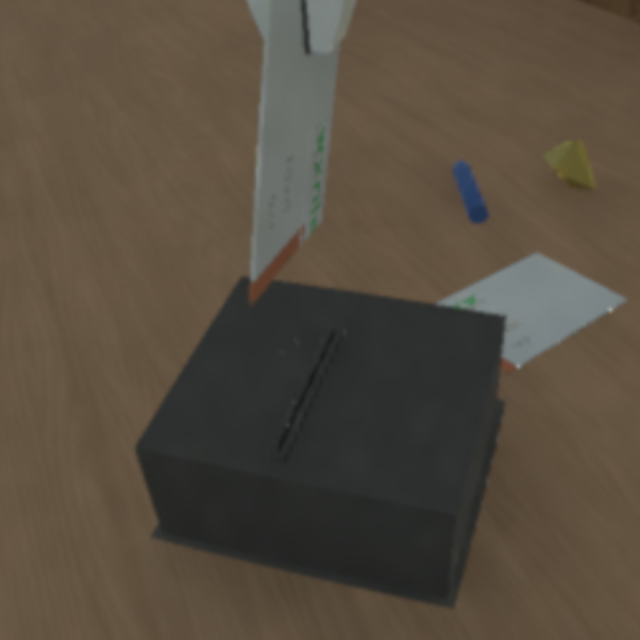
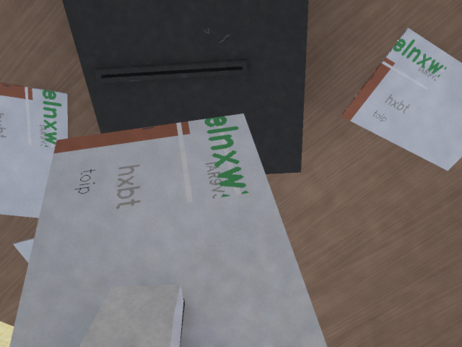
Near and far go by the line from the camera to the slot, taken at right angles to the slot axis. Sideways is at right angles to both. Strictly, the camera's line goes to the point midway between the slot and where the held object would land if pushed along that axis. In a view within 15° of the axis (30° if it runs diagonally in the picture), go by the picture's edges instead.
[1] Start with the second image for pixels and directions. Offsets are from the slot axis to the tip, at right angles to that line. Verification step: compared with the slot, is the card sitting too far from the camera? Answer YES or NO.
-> NO
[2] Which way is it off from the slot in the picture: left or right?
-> Left
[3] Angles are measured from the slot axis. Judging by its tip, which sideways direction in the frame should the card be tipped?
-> Right
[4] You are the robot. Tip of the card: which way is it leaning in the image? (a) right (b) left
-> b
